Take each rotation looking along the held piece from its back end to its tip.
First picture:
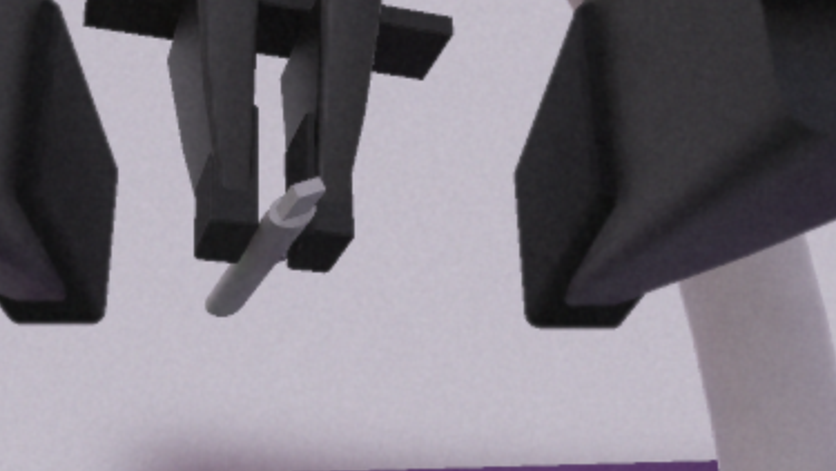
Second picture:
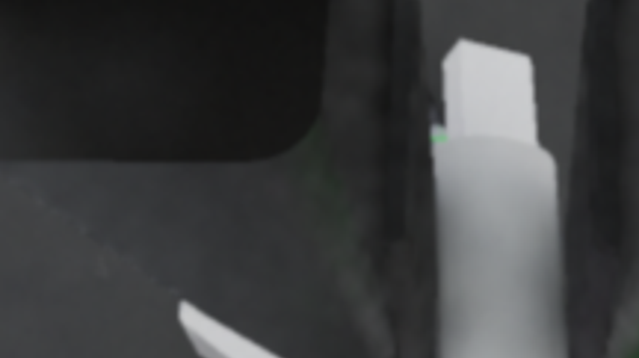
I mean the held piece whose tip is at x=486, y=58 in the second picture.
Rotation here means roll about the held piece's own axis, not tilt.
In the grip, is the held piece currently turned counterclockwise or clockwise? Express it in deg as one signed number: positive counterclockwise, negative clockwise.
-27.2
